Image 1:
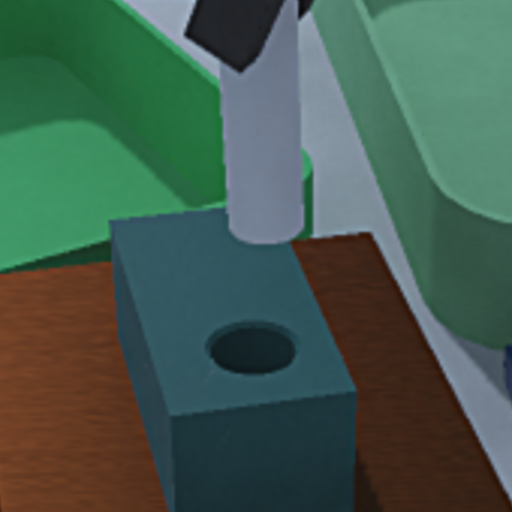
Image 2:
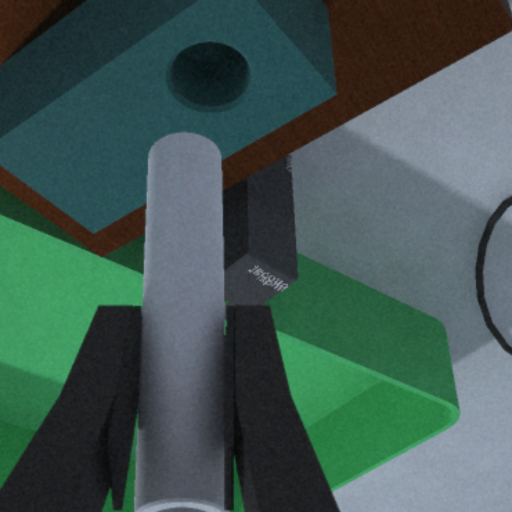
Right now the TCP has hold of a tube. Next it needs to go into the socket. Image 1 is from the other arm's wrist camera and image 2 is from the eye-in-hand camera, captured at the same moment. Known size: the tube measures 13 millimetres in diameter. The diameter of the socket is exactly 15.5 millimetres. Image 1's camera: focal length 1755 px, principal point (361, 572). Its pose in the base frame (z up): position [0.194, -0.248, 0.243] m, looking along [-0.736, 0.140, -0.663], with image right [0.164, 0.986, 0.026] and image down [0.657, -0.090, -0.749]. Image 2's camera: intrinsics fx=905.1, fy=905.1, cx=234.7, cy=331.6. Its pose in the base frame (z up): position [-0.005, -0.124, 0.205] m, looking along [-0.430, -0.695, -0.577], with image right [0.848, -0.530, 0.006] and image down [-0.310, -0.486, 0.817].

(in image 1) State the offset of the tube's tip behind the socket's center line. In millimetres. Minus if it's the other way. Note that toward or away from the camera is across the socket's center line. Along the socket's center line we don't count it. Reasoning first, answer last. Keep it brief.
Image 1: tip at (266, 224), socket at (253, 347)
Image 2: tip at (185, 159), socket at (210, 78)
Let g be the gap along the axis, d the offset away from image 1's camera, and s the offset to the right in image 1
s ≈ 2.6 mm
In image 1 it looks 21.0 mm out along the axis: 0.83 g + 0.56 d = 21.0
In image 2 it looks -4.3 mm across the axis (right is positive): -0.89 d - 0.46 s = -4.3
Solving: g = 22.9 mm, d = 3.5 mm
So: 3.5

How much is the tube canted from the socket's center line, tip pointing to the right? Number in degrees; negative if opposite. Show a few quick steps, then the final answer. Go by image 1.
Tip at (266, 224)
20 mm back along its center line: (261, 118)
If it were straight, that would be at (265, 118)
The difference has a component of 3.7 px to the left
At about 6.05 px/mm, that's 3.7 / 6.05 = 0.6 mm
Its tail end leans asin(0.6 / 20) = 2° that way, so its tip points to the right
So: 2
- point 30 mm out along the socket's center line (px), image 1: (250, 199)
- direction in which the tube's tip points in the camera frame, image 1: [0.00, 0.74, 0.67]
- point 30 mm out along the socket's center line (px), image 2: (208, 191)
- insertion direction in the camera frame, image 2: [-0.01, -0.82, 0.58]
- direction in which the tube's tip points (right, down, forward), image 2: [-0.02, -0.83, 0.56]
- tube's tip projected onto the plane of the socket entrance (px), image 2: (188, 74)
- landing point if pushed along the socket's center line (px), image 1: (267, 336)
